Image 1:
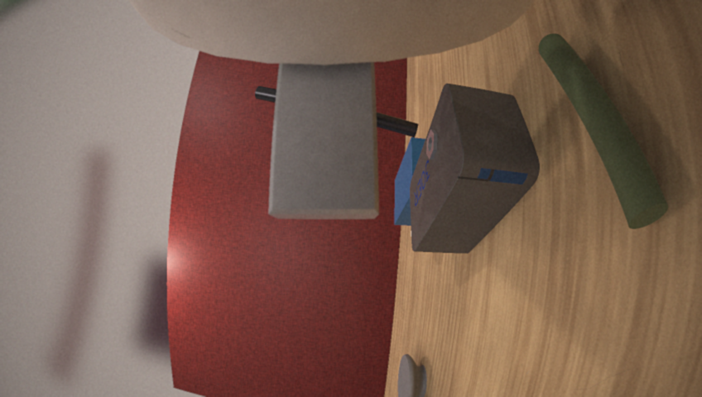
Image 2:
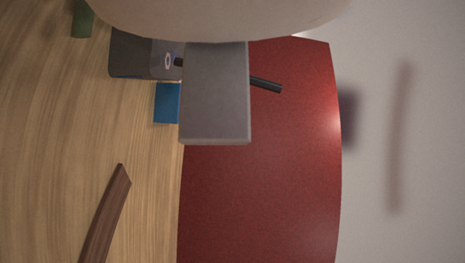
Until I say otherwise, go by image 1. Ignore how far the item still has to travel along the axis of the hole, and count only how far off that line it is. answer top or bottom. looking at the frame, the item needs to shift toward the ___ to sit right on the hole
bottom

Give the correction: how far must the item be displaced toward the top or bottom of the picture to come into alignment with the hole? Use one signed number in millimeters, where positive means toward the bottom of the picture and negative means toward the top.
+5 mm

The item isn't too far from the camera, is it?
No, it isn't.

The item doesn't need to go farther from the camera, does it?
Yes, it does.

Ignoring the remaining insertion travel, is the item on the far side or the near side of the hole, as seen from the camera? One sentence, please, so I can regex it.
It is on the near side.

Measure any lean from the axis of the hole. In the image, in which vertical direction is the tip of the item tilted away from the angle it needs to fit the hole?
Down

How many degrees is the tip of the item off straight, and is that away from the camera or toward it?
5°, toward the camera
